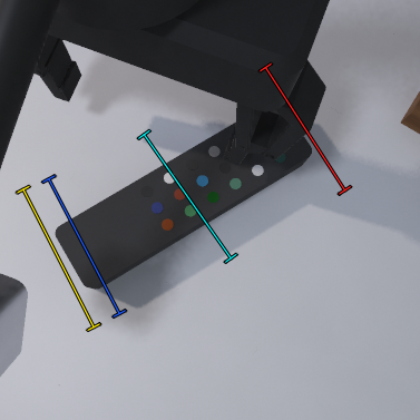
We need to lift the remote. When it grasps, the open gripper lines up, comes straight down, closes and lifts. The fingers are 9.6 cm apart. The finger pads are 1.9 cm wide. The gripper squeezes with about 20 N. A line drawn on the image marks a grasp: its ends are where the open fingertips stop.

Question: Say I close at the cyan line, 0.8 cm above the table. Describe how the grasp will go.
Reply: It's held firmly, and lifts cleanly.
